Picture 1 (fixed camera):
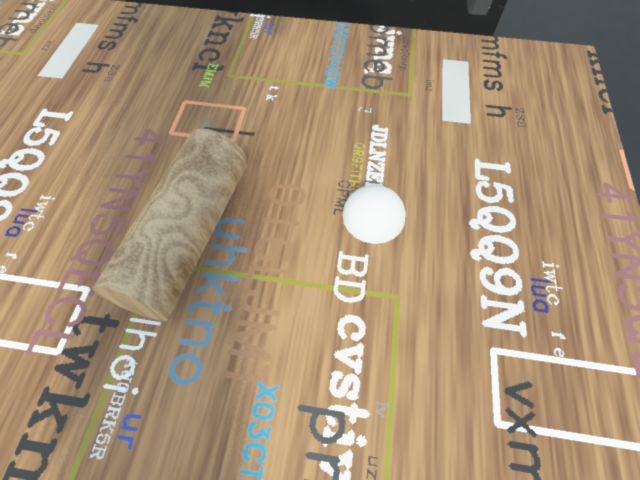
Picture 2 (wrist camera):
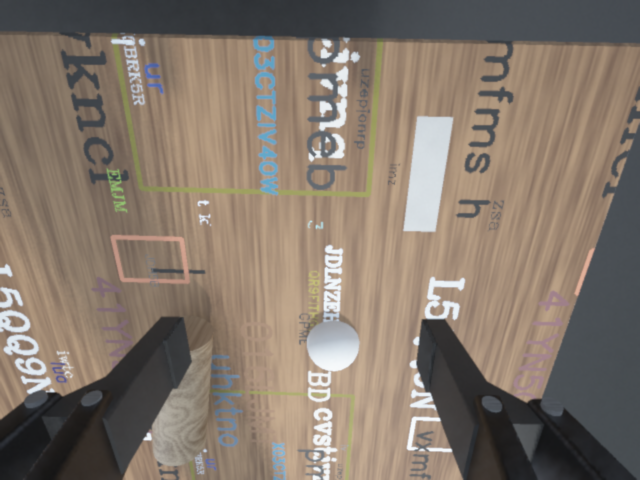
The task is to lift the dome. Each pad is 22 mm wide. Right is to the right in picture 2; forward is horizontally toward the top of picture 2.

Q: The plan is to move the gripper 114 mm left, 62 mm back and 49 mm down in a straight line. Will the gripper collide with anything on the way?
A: No
